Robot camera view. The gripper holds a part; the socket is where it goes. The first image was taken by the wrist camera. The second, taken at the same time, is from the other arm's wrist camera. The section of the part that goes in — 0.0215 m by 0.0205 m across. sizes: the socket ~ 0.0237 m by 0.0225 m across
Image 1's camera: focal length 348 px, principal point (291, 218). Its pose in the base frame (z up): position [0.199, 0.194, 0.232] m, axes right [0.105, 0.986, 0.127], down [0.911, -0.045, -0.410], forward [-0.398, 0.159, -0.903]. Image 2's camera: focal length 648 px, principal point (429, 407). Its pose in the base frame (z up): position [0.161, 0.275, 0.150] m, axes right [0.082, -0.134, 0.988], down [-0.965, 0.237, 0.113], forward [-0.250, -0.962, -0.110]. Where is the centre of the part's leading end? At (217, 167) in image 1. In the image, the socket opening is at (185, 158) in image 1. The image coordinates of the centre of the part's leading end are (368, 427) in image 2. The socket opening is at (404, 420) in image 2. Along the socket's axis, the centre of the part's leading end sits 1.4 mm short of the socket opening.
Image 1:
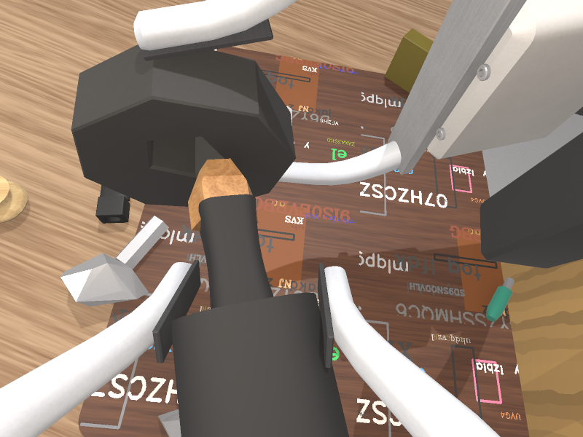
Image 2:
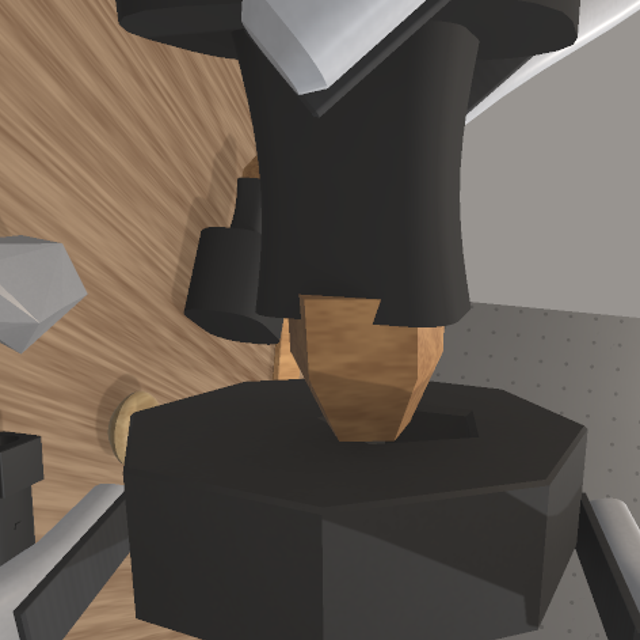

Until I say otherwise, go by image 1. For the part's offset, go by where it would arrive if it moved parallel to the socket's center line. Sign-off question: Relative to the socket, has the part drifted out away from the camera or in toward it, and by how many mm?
Out away from the camera, 3 mm
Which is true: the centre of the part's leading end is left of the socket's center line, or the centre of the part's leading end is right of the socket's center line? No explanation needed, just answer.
Right
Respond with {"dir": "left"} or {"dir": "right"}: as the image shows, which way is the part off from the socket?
{"dir": "right"}
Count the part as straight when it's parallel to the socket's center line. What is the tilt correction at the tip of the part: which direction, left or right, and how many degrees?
Right, 6°
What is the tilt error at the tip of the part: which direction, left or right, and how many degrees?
Left, 6°
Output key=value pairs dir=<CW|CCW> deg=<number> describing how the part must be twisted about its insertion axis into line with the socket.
dir=CCW deg=15
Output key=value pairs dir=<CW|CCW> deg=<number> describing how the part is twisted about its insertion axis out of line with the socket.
dir=CW deg=15
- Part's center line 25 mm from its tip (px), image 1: (229, 237)
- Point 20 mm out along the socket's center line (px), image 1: (184, 216)
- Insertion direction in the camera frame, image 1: [-0.10, -0.93, 0.35]
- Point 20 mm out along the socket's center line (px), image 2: (407, 290)
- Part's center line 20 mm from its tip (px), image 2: (364, 285)
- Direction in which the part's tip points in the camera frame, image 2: [-0.01, 0.94, 0.35]
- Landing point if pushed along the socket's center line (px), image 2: (368, 436)
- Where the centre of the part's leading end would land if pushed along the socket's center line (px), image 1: (217, 163)
